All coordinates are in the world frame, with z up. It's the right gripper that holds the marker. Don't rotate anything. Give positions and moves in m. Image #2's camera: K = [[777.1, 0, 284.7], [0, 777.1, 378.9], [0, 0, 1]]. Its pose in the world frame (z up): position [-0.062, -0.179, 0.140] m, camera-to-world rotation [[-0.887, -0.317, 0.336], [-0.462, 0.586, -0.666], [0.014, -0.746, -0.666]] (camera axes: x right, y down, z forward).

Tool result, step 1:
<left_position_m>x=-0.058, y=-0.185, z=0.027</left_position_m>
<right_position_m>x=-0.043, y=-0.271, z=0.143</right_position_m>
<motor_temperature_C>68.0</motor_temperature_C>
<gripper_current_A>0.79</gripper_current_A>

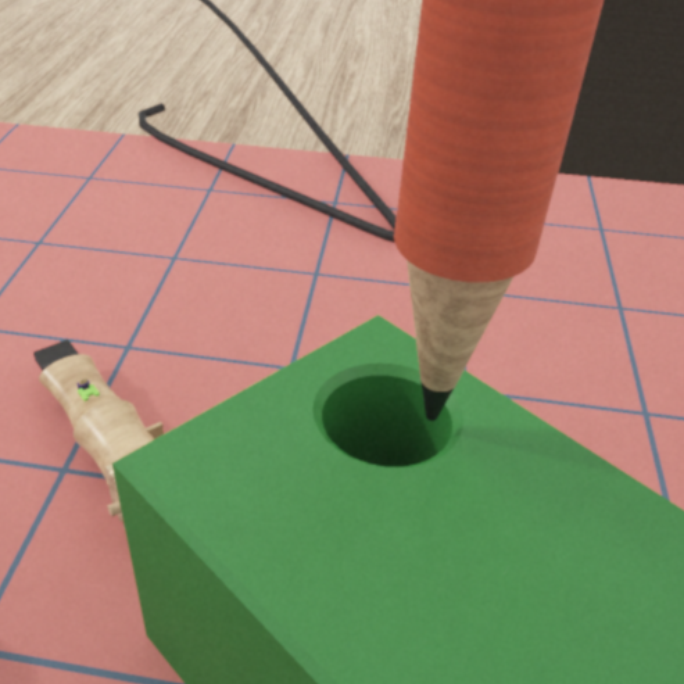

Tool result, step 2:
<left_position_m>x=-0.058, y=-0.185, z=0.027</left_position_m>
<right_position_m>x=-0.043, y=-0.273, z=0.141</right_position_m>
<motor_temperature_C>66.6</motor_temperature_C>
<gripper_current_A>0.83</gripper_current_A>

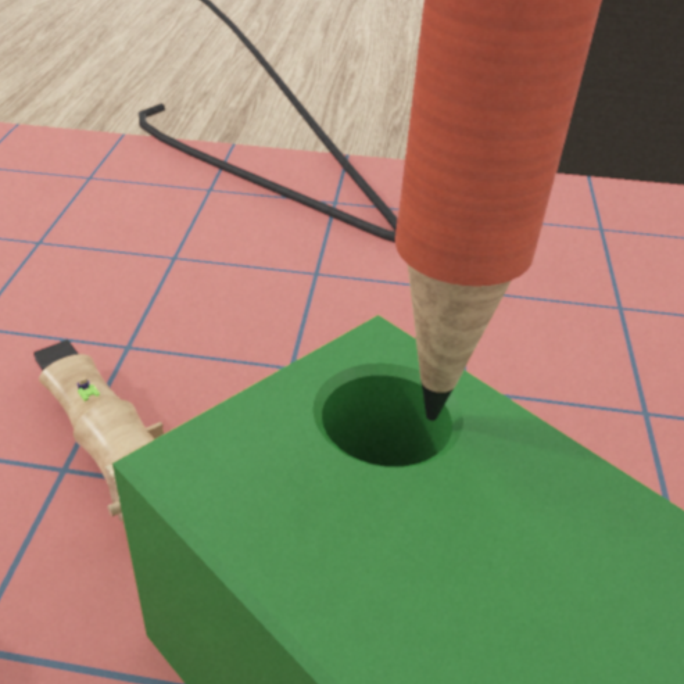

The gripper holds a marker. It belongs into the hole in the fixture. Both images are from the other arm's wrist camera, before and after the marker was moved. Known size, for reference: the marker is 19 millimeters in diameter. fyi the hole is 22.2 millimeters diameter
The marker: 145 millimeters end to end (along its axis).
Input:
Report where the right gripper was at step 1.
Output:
x=-0.043, y=-0.271, z=0.143
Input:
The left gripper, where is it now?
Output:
x=-0.058, y=-0.185, z=0.027
